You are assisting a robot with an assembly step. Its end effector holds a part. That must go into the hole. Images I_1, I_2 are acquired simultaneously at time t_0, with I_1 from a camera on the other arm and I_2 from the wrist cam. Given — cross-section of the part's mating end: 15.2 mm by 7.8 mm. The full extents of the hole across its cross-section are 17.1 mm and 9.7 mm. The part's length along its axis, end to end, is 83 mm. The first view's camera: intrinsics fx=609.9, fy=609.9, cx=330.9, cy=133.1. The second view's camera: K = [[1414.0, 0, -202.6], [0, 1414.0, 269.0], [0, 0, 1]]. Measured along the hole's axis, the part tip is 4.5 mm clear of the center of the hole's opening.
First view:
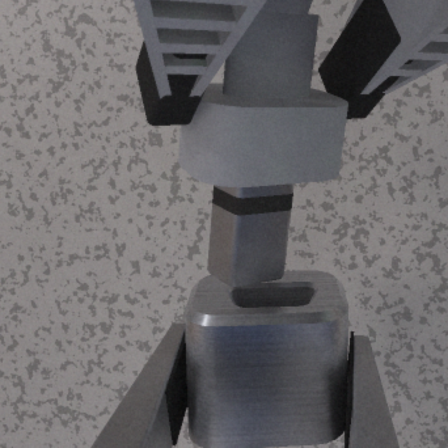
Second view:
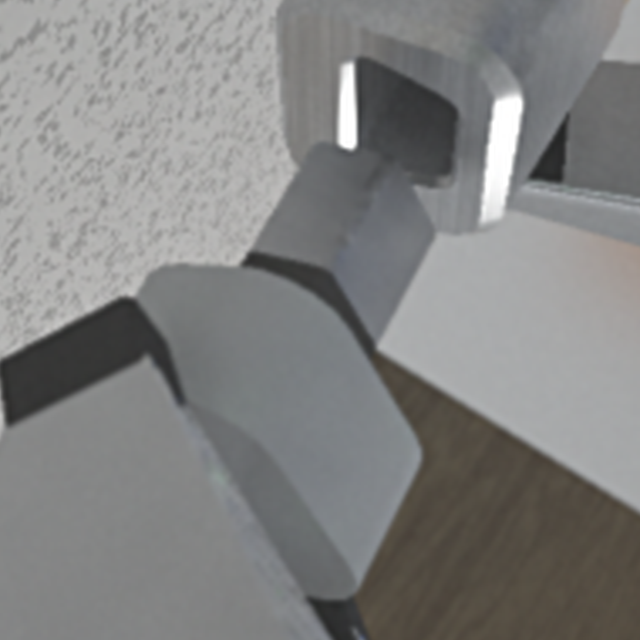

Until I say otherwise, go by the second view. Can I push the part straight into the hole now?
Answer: No. Swing the part's back end 3° to the left and 7° further from the camera, pivoting on its tip. Turn it 27° clockwise, as seen from its back end. Shift the part 1.7 mm to the left and 4.2 mm nearer to the camera. Then slide it straight in.
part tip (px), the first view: (249, 274)
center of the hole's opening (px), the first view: (273, 294)
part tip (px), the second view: (380, 194)
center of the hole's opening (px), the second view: (399, 130)
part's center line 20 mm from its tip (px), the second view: (289, 355)
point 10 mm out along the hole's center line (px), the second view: (346, 211)
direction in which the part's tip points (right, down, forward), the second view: [0.56, -0.74, 0.37]
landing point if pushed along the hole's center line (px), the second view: (403, 159)
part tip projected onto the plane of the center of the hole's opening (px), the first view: (250, 295)
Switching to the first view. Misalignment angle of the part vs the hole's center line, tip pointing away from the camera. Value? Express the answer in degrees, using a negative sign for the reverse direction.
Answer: 5
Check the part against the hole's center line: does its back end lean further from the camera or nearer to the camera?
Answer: nearer
